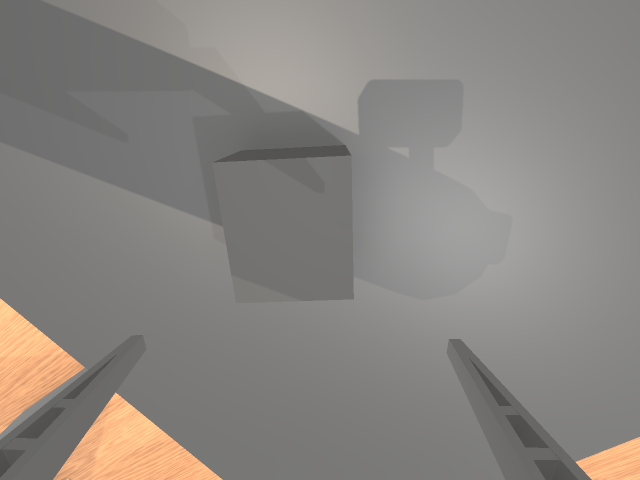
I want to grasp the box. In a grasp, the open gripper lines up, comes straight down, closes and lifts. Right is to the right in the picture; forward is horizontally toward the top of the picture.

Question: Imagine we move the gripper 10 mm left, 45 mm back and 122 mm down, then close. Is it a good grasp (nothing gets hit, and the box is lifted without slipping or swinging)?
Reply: No.
